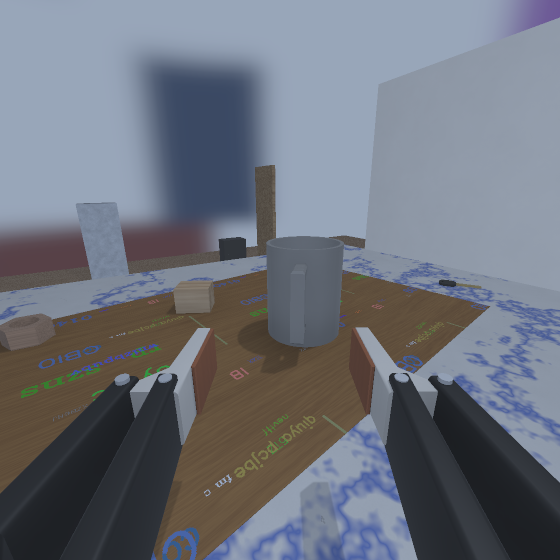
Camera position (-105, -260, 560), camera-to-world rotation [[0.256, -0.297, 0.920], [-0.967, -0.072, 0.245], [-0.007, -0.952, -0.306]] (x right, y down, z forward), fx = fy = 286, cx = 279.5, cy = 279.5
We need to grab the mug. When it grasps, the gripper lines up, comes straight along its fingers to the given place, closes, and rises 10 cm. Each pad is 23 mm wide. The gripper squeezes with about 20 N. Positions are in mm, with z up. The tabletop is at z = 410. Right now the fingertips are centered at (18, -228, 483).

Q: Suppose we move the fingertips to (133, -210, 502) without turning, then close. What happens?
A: It's held firmly, and lifts cleanly.

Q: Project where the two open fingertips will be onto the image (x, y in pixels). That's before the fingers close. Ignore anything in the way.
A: (256, 258) and (334, 258)

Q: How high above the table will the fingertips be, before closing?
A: 92 mm
